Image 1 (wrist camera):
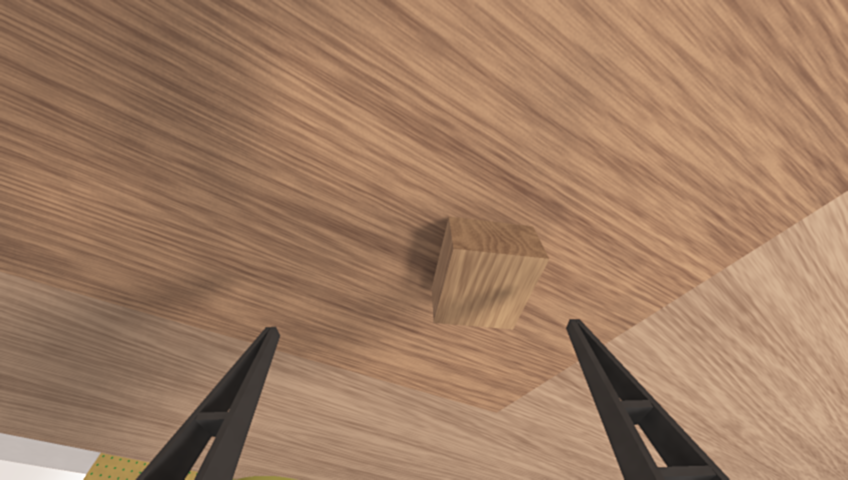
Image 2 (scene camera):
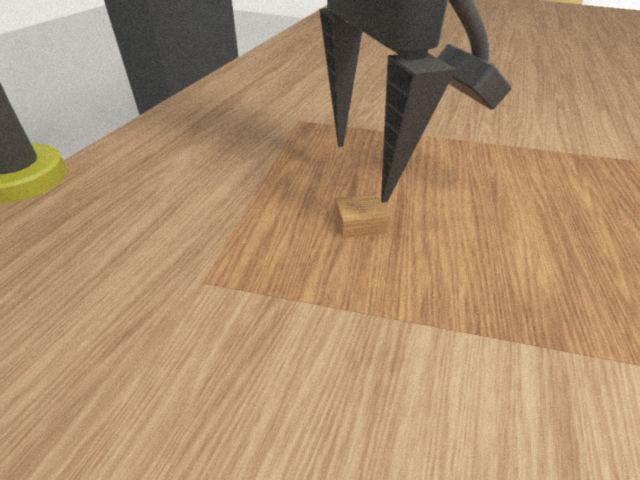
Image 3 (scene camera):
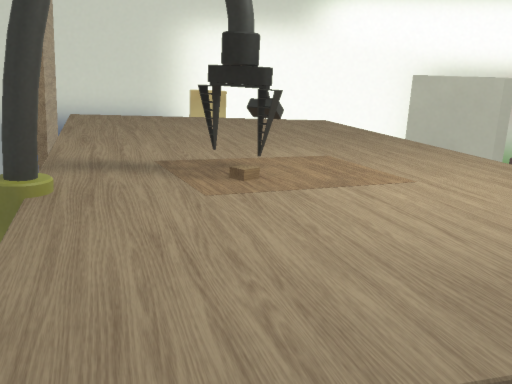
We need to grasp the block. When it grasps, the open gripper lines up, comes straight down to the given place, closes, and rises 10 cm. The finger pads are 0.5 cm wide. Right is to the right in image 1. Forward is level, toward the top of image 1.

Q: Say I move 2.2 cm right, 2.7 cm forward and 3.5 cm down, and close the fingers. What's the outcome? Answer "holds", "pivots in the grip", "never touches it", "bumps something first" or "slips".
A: never touches it
